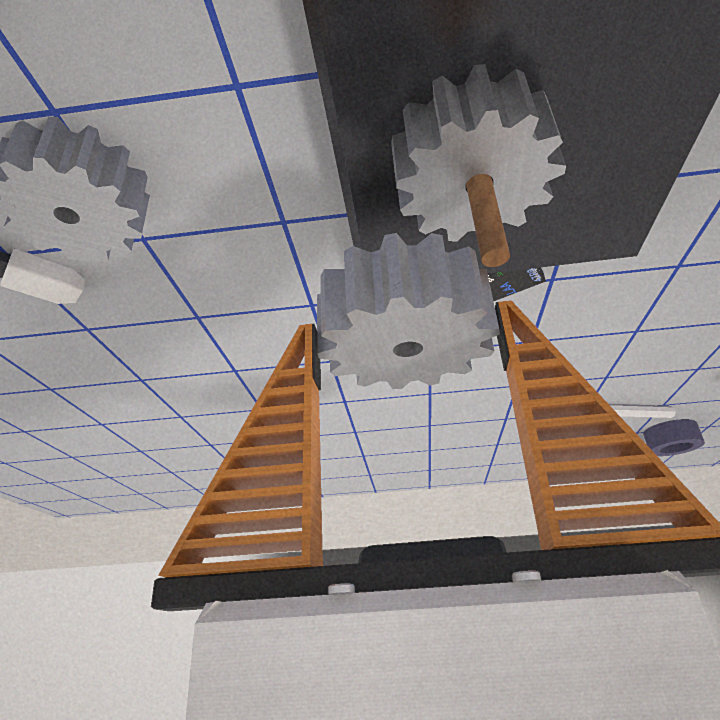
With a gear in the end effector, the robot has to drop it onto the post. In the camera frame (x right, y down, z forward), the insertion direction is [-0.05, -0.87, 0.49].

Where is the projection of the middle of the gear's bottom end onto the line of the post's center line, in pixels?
[495, 258]
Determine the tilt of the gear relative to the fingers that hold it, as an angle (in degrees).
0°
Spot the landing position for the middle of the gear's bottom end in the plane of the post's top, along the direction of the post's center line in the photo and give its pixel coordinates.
[401, 290]
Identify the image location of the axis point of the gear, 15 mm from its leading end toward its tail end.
[406, 338]
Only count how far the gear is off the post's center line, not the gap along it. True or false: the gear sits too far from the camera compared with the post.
True
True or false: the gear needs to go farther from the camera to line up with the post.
False
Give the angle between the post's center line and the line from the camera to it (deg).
52°
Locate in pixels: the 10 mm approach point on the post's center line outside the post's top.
[502, 289]
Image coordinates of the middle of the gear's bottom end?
[401, 291]
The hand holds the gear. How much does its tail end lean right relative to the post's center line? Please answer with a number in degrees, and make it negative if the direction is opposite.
0
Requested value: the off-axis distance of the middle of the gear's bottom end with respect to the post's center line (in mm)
26 mm
